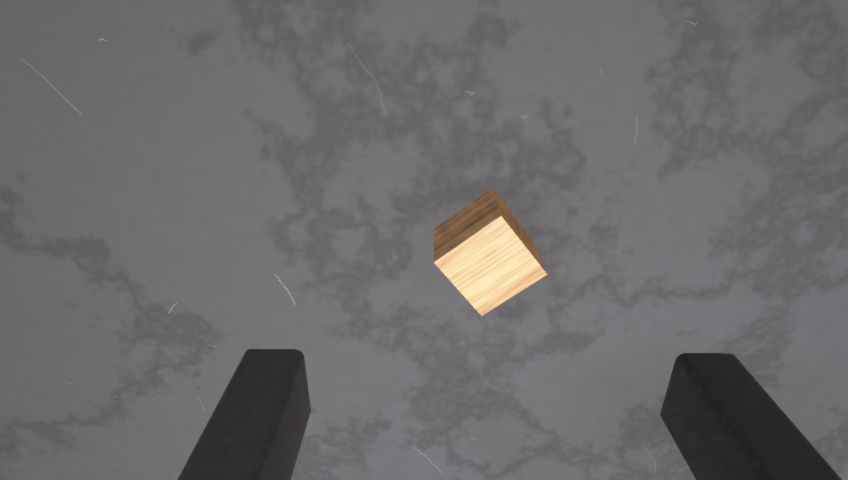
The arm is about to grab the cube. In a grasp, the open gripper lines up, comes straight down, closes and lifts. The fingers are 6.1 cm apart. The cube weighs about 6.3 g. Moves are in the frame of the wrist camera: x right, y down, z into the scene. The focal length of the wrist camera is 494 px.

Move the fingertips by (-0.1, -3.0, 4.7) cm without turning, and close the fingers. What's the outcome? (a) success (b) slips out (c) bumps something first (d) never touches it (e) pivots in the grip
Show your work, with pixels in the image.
Open fingertips: (346, 218) and (577, 220)
Their height above the table: 1.8 cm
Way in: clear.
The fingers overlap it by 0.4 cm from their tips.
They meet a corner or a slope.
That's too steep for friction to hold.
Answer: b

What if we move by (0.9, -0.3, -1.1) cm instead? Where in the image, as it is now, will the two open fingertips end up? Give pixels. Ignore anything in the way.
(348, 382) and (760, 386)

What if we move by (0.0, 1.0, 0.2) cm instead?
(314, 437) and (662, 441)

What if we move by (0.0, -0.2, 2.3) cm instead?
(332, 342) and (614, 344)

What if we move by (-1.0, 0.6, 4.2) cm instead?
(306, 357) and (545, 359)

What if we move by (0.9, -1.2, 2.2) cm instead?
(371, 297) and (657, 299)

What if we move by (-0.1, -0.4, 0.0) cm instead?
(303, 360) and (661, 363)
